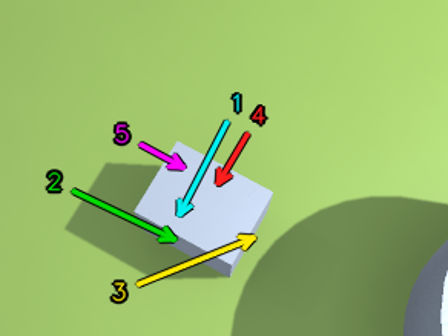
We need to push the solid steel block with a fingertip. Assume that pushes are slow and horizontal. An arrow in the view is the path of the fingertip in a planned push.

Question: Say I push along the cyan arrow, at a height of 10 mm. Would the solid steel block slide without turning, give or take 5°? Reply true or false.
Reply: false
